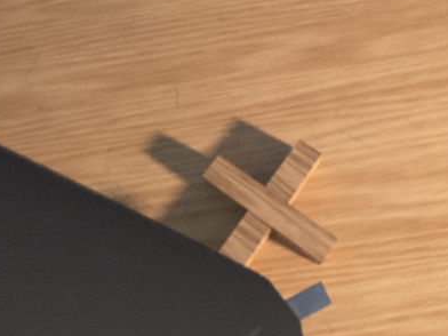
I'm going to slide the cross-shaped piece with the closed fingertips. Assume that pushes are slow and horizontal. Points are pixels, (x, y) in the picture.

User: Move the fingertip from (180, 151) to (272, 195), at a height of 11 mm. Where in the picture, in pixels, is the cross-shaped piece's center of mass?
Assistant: (268, 209)

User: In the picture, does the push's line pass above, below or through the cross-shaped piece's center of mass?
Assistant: Above it

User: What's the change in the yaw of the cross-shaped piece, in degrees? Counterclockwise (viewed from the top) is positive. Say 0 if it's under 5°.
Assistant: -29
